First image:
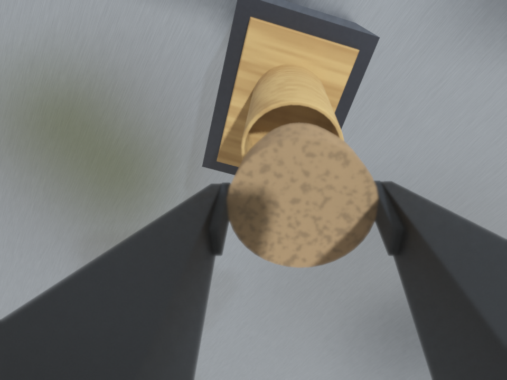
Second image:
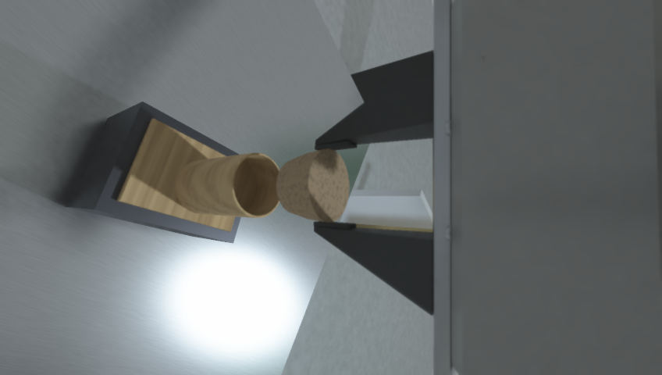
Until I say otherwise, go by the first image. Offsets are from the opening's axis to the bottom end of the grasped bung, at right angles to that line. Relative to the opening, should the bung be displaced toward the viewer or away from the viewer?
Away from the viewer

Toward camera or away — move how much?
5 mm away from the camera.

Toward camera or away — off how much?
5 mm toward the camera.

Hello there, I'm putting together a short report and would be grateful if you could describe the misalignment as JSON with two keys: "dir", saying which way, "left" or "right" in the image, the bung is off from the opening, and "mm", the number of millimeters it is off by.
{"dir": "right", "mm": 1}

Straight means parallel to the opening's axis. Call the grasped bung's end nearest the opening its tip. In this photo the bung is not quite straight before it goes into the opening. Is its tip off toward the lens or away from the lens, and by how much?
Away from the lens, 3°
